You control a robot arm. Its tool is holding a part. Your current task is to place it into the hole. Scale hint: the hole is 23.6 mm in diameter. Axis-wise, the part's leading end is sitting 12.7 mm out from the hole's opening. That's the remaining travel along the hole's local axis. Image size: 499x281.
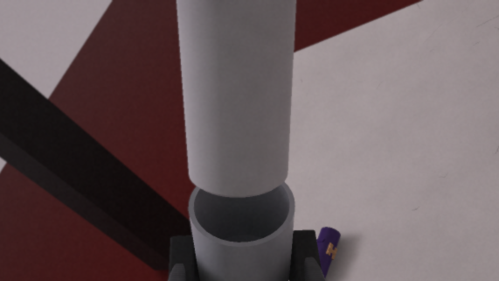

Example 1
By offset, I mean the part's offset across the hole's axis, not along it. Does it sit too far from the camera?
No.
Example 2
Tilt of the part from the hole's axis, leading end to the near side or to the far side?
near side
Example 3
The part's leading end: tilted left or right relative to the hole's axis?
left
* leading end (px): [238, 175]
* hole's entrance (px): [241, 204]
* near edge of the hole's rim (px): [243, 242]
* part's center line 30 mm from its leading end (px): [236, 33]
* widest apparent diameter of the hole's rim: 96 px
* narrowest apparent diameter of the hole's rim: 72 px
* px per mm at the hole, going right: 4.1
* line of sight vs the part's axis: 63°
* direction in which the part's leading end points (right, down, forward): [0.02, 0.82, 0.58]
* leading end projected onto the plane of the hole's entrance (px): [240, 212]
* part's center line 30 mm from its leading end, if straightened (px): [233, 56]
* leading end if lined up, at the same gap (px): [240, 166]
